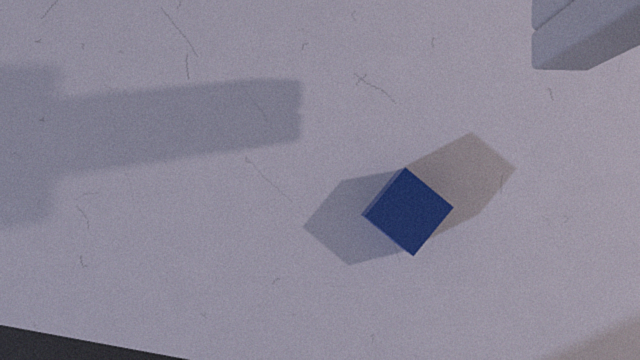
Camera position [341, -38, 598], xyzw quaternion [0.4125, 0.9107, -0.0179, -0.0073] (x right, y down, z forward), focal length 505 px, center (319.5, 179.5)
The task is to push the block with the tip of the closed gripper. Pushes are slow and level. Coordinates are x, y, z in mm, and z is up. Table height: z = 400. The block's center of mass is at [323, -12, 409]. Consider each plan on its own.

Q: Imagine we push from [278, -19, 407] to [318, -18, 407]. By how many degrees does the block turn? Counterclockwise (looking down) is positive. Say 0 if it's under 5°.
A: 39

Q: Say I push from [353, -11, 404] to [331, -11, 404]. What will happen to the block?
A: It slides along with almost no turn.
